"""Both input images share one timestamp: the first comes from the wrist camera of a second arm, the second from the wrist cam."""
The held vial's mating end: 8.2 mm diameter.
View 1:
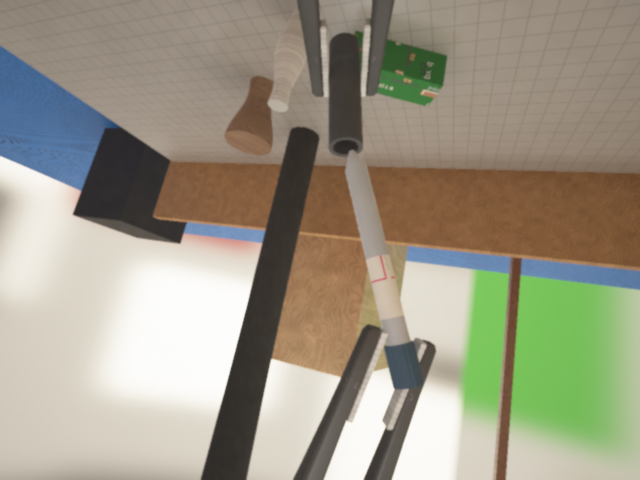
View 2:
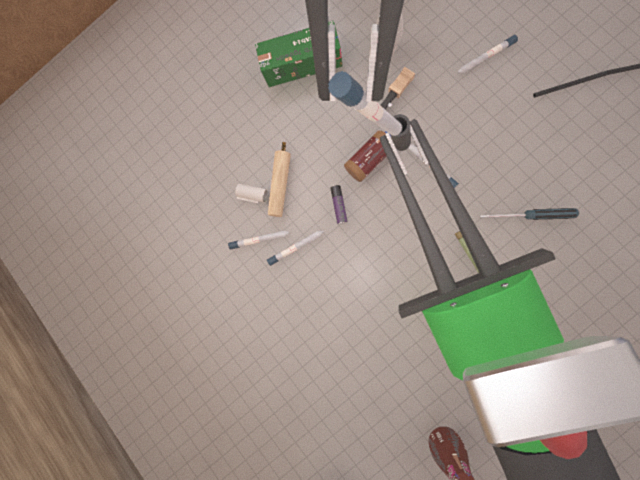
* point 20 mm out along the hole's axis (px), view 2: (397, 116)
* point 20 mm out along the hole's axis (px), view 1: (346, 193)
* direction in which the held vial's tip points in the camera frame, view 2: [0.47, -0.05, 0.88]
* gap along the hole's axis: 4.4 mm
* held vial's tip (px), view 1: (351, 151)
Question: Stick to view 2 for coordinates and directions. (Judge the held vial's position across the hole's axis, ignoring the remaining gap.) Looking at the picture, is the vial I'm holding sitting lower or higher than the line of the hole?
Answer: lower
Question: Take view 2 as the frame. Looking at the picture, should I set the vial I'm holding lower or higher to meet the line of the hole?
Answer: higher
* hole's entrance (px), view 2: (399, 125)
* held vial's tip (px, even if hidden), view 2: (398, 131)
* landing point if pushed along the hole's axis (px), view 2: (398, 132)
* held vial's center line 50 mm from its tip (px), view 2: (369, 108)
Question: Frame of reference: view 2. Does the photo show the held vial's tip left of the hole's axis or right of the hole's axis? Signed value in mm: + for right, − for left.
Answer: -0.2
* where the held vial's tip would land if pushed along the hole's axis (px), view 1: (351, 141)
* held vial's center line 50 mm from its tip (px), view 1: (383, 281)
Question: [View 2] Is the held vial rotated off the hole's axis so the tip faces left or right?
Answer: right
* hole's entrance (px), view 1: (345, 147)
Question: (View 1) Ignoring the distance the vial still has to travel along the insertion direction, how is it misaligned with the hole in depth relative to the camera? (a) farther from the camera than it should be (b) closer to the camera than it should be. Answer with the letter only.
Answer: b
